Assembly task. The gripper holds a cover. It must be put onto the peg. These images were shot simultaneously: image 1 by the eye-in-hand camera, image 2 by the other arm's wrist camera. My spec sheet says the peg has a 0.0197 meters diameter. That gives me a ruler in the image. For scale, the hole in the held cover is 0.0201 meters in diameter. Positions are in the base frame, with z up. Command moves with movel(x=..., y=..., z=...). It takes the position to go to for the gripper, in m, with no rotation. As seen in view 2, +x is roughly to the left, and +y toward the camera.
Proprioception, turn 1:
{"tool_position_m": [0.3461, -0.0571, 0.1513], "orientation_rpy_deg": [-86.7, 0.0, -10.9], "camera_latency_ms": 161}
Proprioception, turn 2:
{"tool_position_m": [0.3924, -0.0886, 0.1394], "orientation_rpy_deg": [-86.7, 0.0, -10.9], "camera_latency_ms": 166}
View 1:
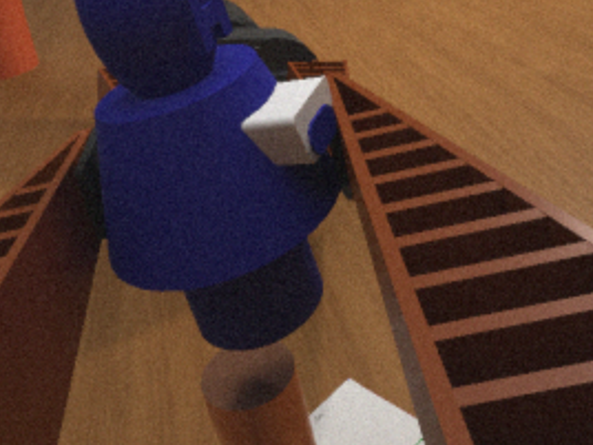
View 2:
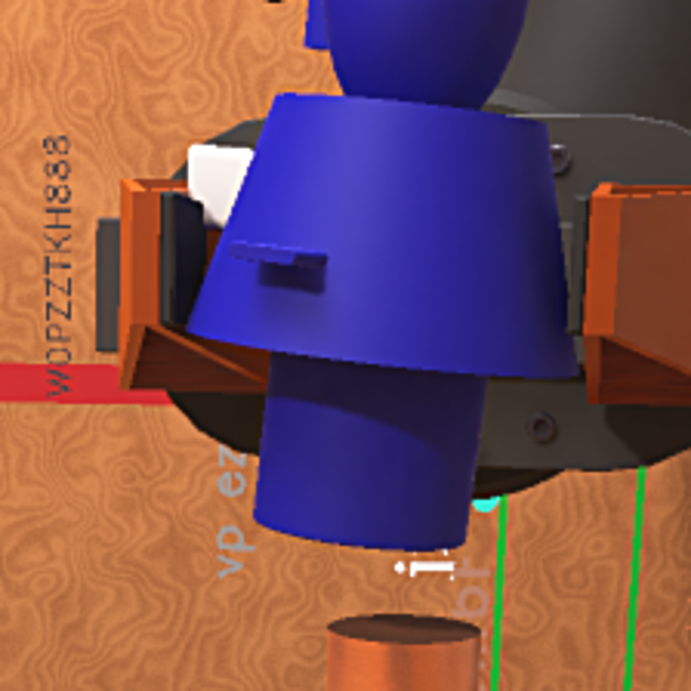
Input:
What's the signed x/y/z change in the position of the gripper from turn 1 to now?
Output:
[0.0463, -0.0315, -0.0119]
